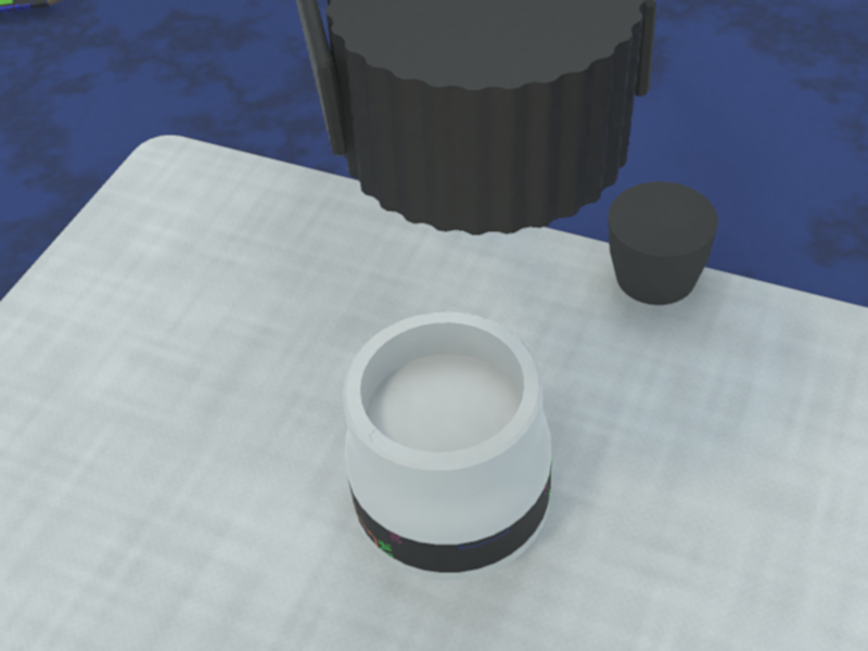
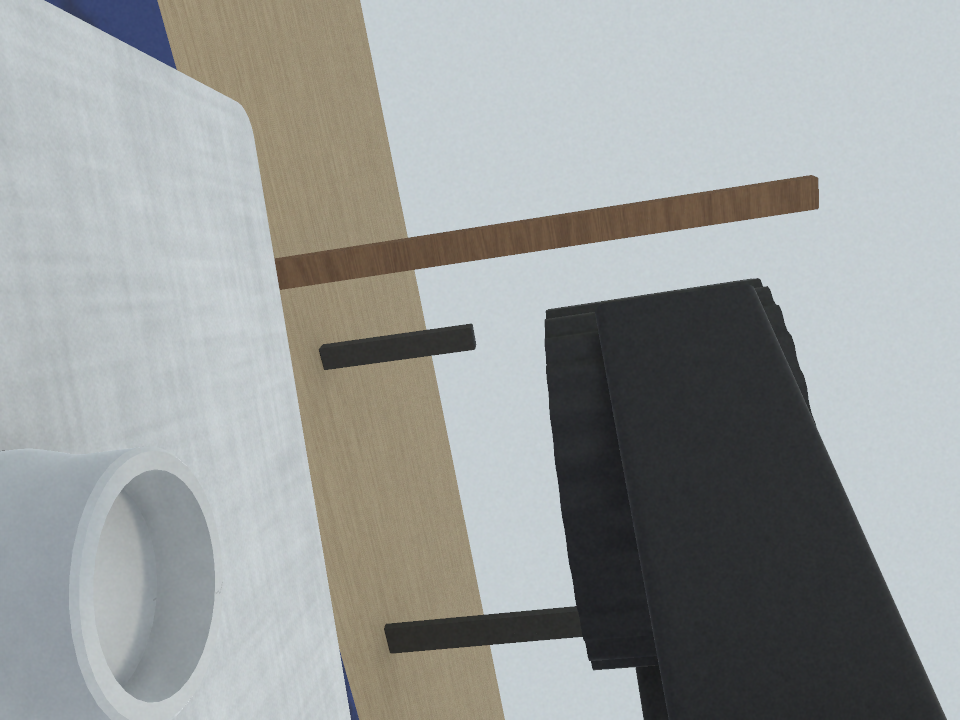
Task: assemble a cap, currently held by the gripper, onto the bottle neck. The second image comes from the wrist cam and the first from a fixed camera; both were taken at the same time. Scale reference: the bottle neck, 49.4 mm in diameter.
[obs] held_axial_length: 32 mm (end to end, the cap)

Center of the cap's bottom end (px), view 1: (485, 138)
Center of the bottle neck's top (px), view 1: (442, 384)
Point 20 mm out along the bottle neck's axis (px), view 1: (437, 331)
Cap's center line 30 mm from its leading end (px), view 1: (484, 3)
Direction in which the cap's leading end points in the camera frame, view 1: [0.03, 0.68, 0.73]
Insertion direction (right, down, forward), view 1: [0.05, 0.66, 0.75]
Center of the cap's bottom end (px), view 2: (572, 483)
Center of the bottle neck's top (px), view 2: (162, 581)
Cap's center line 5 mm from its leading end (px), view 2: (604, 479)
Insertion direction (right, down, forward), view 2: [-0.98, 0.13, 0.13]
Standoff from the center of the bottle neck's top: 76.0 mm
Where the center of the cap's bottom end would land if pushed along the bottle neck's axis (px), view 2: (131, 532)
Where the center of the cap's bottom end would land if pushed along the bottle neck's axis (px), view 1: (494, 377)

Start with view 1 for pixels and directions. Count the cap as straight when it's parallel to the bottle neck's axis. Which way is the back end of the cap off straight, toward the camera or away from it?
Away from the camera, by 2°.

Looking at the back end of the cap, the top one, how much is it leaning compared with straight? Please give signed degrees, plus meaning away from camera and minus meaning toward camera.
+2°

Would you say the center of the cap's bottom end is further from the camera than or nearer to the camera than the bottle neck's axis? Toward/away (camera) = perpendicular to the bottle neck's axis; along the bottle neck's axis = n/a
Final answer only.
Further

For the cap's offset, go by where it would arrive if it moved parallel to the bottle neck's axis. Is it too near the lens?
No

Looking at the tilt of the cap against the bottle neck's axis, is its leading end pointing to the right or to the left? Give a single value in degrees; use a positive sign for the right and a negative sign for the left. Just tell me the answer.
-1
